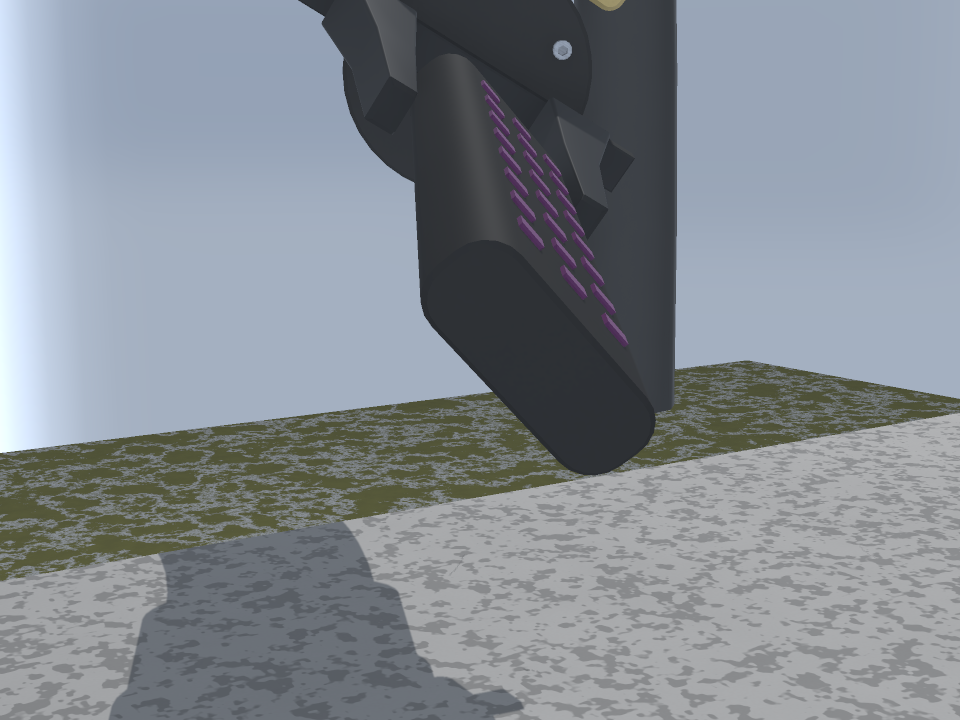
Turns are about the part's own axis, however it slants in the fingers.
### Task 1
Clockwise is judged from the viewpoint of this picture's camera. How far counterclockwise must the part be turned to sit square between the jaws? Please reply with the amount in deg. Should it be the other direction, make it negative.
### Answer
18

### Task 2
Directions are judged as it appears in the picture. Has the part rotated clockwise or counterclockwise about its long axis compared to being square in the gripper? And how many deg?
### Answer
clockwise, 18°
